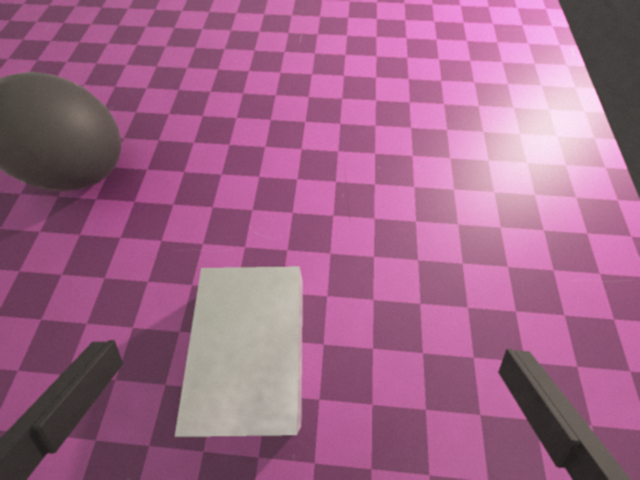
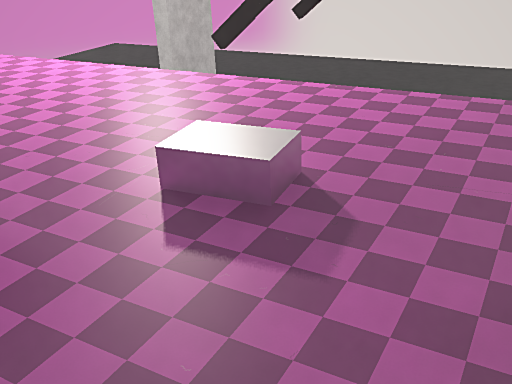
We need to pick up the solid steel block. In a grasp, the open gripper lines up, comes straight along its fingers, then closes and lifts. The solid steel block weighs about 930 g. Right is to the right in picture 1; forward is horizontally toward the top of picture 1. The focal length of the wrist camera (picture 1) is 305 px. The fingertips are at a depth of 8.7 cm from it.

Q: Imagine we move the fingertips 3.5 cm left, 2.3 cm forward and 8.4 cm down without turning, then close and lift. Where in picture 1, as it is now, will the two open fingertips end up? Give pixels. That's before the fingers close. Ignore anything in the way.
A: (158, 321) and (348, 325)

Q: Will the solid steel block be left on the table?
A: No
